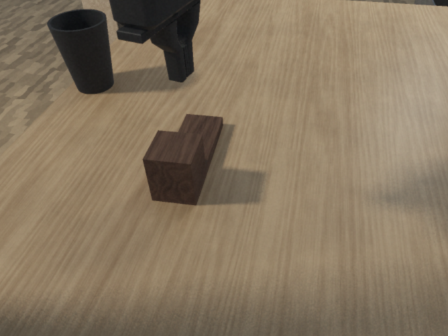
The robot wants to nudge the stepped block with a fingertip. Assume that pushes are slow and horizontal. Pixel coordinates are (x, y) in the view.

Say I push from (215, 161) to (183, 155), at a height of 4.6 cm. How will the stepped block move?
It slides, and turns clockwise by about 15° (seen from above).
